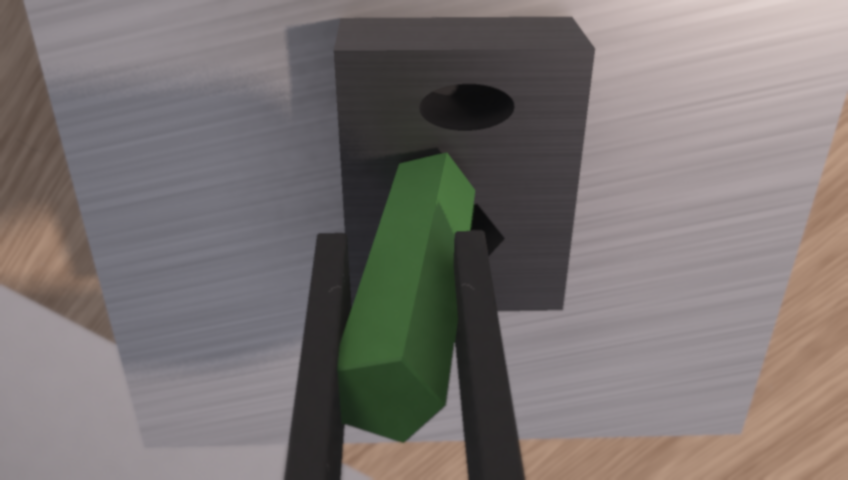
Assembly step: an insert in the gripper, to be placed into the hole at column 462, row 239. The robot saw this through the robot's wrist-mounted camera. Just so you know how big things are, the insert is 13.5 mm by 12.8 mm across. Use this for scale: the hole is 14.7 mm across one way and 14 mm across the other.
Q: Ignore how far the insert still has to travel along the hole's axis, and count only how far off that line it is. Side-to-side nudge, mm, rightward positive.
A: 4 mm
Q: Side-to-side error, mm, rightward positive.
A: -4 mm
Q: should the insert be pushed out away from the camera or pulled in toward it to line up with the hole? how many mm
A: pushed out away from the camera, 12 mm
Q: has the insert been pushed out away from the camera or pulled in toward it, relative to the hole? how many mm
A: pulled in toward the camera, 12 mm
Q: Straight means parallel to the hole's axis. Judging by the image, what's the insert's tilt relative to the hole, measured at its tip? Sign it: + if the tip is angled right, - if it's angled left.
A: 9°
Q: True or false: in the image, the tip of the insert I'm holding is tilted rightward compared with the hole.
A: True
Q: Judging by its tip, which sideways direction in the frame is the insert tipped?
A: Right
